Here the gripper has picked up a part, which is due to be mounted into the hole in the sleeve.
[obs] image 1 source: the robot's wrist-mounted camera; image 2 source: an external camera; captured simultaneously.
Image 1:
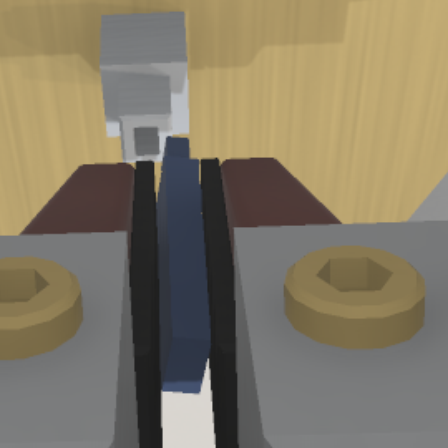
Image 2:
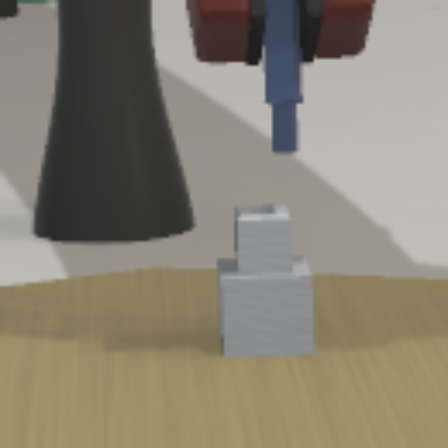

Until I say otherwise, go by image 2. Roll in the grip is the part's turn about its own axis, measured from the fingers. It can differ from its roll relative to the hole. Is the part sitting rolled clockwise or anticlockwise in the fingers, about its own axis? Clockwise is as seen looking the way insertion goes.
Clockwise

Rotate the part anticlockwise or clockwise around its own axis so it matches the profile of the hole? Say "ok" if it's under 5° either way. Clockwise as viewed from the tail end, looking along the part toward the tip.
Anticlockwise

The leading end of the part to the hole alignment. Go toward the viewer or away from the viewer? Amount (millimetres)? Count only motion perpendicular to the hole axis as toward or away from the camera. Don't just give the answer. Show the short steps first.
Image 2: tip at x=285, y=152, hole at x=261, y=209
Image 1: tip at x=174, y=152, hole at x=146, y=141
Let g be the gap along the axis, d the offset away from image 2's camera, and s the offset to the right in image 2
s ≈ 2.8 mm
In image 2 it looks 6.2 mm out along the axis: 0.98 g + 0.18 d = 6.2
In image 1 it looks 1.2 mm out along the axis: 0.73 g - 0.68 d + 0.01 s = 1.2
Solving: g = 5.5 mm, d = 4.2 mm
Final answer: 4.2 mm toward

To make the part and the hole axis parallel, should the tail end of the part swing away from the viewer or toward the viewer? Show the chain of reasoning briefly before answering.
If it were straight, the part would be seen about 81° from end-on
It's seen about 91° from end-on
Its tail end leans 91 - 81 = 10° away from the viewer, so its tip points toward the viewer
Final answer: Toward

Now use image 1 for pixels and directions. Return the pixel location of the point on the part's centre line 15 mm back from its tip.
x=180, y=251

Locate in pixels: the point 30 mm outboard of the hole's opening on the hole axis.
x=150, y=385

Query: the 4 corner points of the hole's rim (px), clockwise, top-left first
x=132, y=127, x=158, y=126, x=159, y=154, x=135, y=155

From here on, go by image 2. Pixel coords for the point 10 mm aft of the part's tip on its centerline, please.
x=282, y=61

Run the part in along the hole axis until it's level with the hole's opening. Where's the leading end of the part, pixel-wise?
x=287, y=201

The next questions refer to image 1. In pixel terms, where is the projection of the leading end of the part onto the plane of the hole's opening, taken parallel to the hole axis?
x=173, y=114
